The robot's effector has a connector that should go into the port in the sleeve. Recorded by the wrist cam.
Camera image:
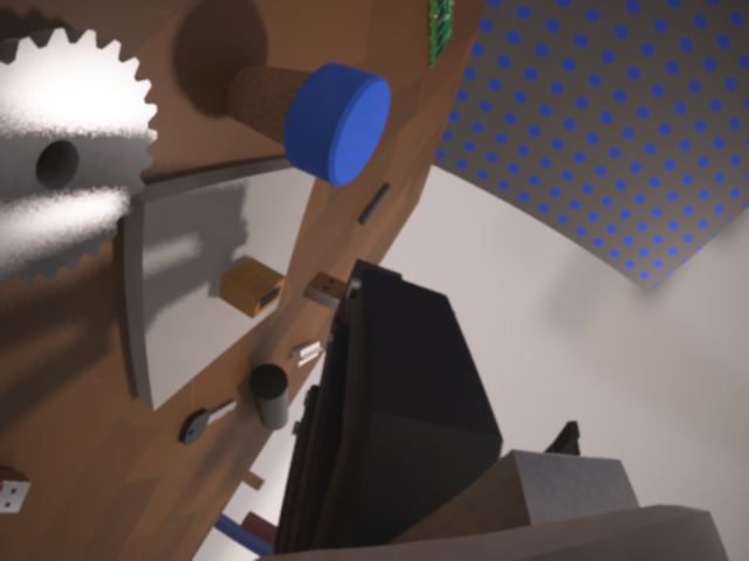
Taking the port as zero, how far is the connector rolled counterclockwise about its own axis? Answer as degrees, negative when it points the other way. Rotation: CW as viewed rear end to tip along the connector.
0
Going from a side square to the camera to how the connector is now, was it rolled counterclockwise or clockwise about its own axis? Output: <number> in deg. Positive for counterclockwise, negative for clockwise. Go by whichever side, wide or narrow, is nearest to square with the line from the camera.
33
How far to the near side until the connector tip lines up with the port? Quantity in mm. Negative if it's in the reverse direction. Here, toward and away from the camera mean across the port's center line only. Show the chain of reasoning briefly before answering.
Tip at (311, 283), port at (270, 297)
Gap along the axis ≈ 10.1 mm
Pushed straight in, it lands at (286, 269)
Its miss has a component of 0.2 px to the far side
Scale that way ≈ 1.05 px/mm
Offset = 0.2 / 1.05 = 0.2 mm
Answer: 0.2
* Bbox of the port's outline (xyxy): [258, 284, 281, 311]
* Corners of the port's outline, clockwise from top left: (260, 299), (281, 284), (278, 295), (258, 311)
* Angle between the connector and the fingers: 76°
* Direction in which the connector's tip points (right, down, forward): [-0.91, -0.41, 0.08]
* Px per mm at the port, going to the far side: 1.1
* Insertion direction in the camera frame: [-0.87, -0.47, 0.14]
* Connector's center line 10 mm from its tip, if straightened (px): (337, 297)
